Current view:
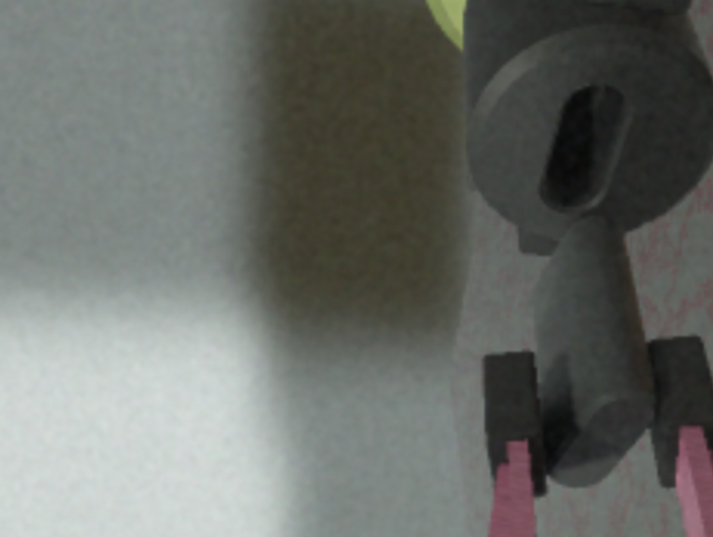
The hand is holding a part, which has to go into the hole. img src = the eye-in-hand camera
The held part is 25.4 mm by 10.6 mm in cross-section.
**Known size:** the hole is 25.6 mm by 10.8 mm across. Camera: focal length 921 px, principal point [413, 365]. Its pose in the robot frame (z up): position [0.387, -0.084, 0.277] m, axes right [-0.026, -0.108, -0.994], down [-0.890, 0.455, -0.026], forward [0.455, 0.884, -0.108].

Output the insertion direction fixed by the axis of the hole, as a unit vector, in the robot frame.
[0.96, 0.26, -0.07]
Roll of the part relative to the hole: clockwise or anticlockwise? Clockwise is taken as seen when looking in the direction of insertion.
Clockwise
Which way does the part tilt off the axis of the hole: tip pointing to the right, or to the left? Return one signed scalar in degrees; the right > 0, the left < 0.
0
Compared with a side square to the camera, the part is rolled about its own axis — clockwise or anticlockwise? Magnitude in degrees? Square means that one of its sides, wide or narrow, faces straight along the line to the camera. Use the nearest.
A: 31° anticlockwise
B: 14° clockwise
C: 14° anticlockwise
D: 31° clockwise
D
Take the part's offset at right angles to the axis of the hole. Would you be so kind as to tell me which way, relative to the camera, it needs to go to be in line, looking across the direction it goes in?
Toward the camera
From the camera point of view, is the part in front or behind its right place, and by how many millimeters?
Behind, 17 mm
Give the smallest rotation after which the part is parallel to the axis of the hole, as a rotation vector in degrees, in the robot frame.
[0, 0, 0]
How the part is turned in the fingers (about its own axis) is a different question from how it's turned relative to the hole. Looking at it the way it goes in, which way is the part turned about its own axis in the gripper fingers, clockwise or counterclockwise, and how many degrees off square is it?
27° clockwise
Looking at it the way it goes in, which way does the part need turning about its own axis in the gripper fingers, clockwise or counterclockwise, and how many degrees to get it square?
27° counterclockwise
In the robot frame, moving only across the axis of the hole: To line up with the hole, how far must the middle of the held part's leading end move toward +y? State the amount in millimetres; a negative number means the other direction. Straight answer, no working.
-17
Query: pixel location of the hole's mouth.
[584, 152]
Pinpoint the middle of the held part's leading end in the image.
[574, 265]
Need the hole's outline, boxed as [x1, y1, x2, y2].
[543, 87, 628, 210]
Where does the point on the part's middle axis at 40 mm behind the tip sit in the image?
[600, 441]
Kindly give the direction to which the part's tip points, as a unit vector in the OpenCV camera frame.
[0.02, -0.74, 0.67]
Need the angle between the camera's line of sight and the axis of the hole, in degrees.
36°
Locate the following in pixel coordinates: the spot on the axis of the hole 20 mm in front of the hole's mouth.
[597, 224]
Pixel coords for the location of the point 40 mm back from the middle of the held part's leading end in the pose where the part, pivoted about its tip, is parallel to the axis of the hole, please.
[600, 440]
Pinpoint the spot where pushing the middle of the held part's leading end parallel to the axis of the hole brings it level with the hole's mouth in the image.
[569, 230]
